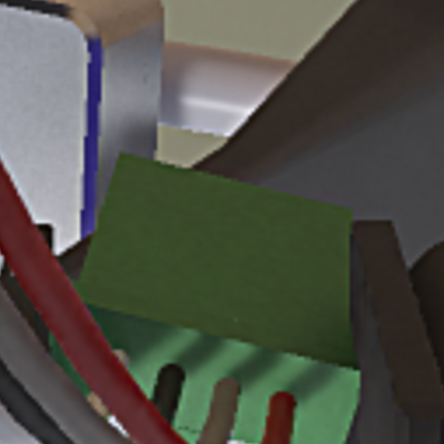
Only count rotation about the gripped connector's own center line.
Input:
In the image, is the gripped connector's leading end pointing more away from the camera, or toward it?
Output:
Away

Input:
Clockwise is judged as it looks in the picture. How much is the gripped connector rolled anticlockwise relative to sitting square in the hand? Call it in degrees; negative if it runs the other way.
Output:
-13.9
